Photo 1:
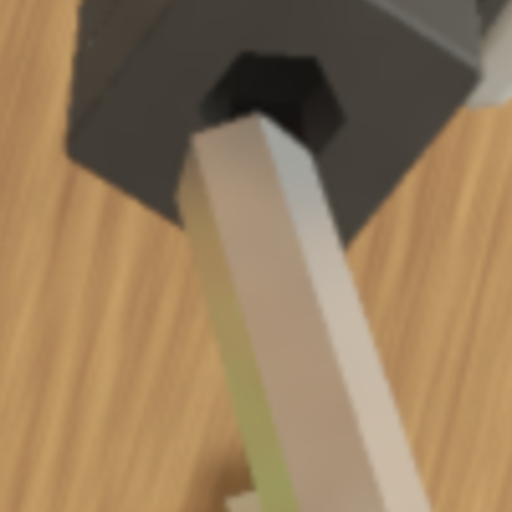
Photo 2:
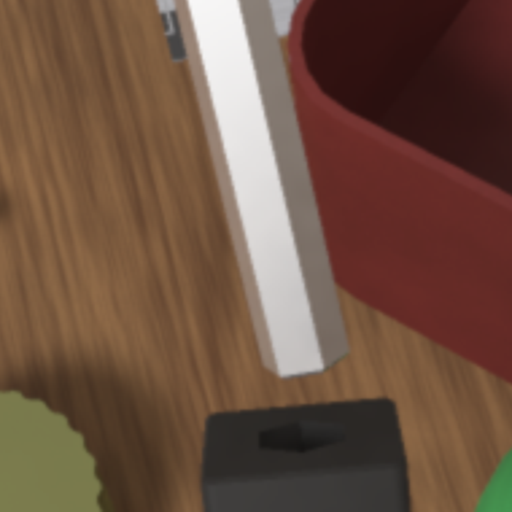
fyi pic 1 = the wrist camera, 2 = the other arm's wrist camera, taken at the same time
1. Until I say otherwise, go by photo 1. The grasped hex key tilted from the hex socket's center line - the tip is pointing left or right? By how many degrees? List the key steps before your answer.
Tip at (241, 171)
30 mm back along its center line: (326, 448)
If it were straight, that would be at (237, 441)
The difference has a component of 88.4 px right
At about 19.92 px/mm, that's 88.4 / 19.92 = 4.4 mm
Its back end leans asin(4.4 / 30) = 8° that way, so its tip points left
Answer: Left, 8 degrees

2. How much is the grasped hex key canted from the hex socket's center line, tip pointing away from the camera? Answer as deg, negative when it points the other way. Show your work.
If it were straight, the grasped hex key would be seen about 27° from end-on
It's seen about 29° from end-on
Its back end leans 29 - 27 = 2° away from the camera, so its tip points toward the camera
Answer: -2

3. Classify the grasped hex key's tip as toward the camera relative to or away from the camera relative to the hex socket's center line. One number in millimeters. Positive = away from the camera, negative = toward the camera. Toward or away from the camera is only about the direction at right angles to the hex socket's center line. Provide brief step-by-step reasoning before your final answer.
Photo 1: tip at (241, 171), hex socket at (272, 113)
Photo 2: tip at (307, 363), hex socket at (301, 436)
Let g be the gap along the axis, d the offset away from photo 1's camera, and s the offset to the right in photo 1
s ≈ -1.8 mm
In photo 1 it looks 3.3 mm out along the axis: 0.44 g + 0.9 d + 0.01 s = 3.3
In photo 2 it looks 6.4 mm out along the axis: 0.95 g + 0.27 d - 0.18 s = 6.4
Solving: g = 6.2 mm, d = 0.7 mm
Answer: +0.7

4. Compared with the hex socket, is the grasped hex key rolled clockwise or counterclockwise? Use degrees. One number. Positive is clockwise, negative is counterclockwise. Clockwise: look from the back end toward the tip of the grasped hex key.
-22

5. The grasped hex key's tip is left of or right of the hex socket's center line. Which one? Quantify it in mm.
Left, 1.8 mm

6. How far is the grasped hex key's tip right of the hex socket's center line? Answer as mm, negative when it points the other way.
-1.8
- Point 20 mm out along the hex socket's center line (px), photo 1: (272, 277)
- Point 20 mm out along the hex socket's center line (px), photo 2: (281, 217)
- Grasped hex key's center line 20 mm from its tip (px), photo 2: (256, 150)
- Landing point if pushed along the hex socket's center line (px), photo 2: (313, 429)
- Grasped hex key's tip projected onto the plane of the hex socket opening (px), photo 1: (241, 122)
